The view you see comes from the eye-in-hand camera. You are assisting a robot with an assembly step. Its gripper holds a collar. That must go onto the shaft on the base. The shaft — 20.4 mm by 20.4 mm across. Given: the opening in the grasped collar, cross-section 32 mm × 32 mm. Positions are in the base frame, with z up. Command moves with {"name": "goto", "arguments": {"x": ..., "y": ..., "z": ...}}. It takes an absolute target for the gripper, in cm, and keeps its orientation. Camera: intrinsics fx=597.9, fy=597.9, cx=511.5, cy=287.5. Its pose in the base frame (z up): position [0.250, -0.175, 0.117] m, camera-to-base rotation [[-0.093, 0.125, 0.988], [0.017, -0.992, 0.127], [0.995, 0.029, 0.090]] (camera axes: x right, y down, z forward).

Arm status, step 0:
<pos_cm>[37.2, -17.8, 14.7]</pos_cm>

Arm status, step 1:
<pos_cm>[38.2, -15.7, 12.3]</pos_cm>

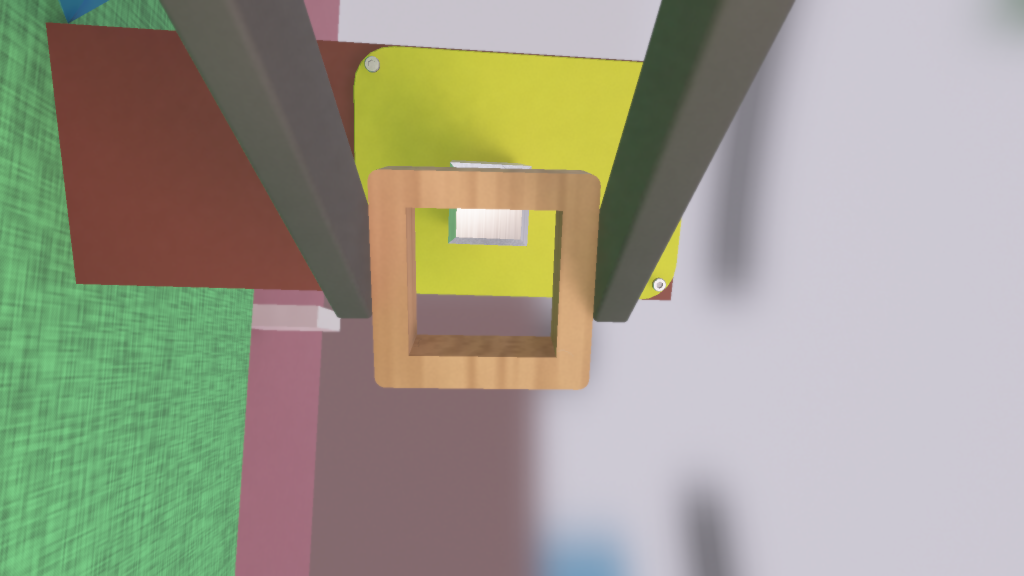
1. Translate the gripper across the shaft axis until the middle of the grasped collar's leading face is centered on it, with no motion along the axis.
{"name": "goto", "arguments": {"x": 37.7, "y": -14.4, "z": 12.4}}
